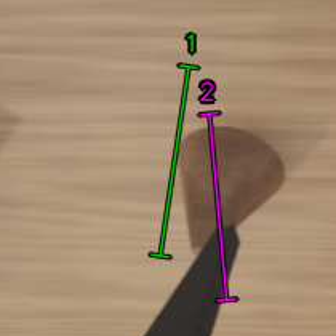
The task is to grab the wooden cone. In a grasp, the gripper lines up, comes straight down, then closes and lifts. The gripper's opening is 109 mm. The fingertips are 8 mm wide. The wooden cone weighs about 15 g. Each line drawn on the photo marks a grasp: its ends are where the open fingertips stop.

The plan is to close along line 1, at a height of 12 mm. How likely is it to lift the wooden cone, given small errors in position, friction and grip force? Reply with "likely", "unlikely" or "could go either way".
unlikely
